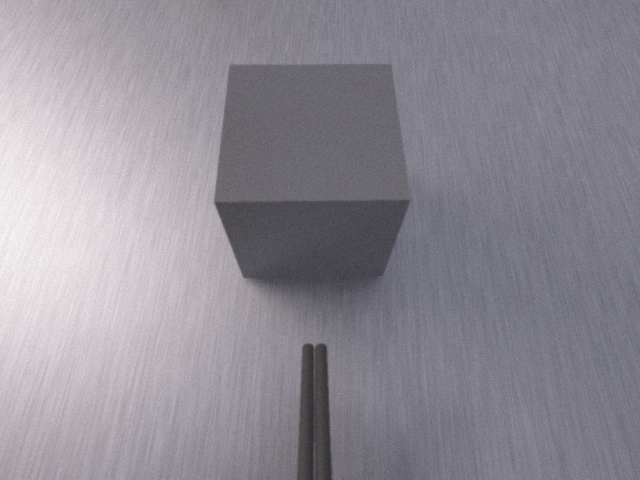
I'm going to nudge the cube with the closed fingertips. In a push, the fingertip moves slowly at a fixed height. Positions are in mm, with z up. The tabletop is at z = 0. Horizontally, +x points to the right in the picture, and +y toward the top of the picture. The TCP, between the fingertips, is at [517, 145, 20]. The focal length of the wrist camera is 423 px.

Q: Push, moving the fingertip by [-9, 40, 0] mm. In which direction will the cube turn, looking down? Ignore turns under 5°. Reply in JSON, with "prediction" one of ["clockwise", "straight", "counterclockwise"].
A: {"prediction": "clockwise"}

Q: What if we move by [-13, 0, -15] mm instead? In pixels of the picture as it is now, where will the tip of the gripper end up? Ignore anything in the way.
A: [273, 375]
